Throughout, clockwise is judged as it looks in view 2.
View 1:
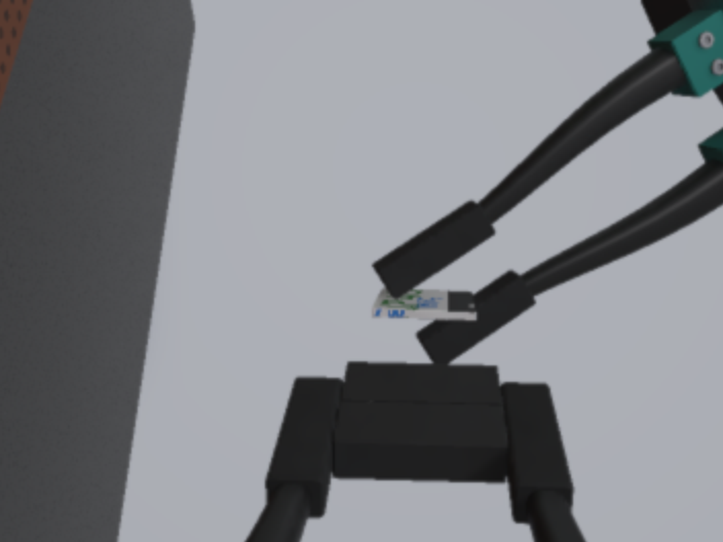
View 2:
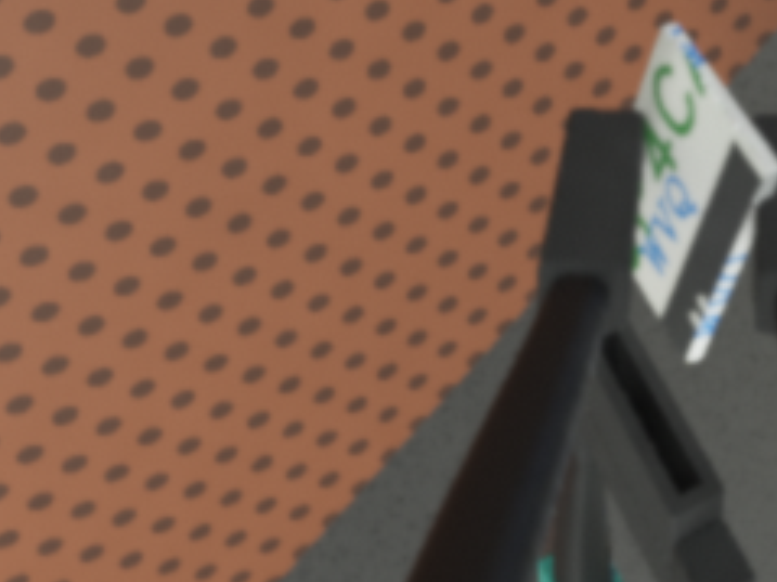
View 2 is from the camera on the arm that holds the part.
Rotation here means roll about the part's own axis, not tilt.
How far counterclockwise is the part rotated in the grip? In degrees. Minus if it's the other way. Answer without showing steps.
32

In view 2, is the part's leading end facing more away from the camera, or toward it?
away
